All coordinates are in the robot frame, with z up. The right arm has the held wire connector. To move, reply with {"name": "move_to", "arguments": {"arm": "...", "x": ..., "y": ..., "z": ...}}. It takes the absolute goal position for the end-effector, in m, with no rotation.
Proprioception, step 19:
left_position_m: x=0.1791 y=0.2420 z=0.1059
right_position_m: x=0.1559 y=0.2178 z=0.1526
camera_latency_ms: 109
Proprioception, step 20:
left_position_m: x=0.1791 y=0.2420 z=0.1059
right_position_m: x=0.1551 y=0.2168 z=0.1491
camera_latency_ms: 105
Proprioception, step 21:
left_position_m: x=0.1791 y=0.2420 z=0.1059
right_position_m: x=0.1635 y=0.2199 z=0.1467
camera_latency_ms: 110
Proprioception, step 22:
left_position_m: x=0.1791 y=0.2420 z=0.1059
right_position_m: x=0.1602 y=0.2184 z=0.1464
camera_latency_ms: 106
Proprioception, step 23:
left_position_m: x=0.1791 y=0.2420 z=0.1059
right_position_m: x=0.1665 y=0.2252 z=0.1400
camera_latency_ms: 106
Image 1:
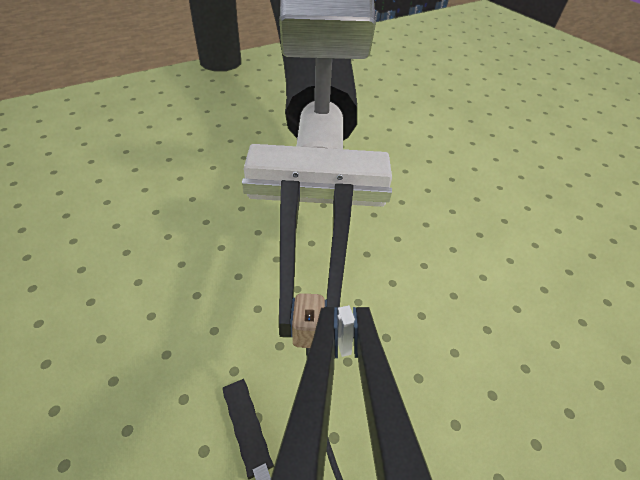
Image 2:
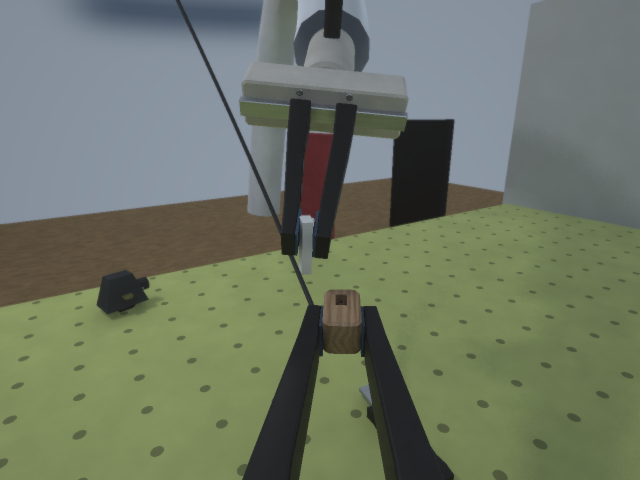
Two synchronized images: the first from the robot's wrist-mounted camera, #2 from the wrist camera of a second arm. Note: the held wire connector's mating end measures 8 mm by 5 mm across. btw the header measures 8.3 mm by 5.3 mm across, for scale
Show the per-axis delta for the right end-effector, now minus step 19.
x=0.0106 y=0.0074 z=-0.0126
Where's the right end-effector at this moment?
x=0.1665 y=0.2252 z=0.1400
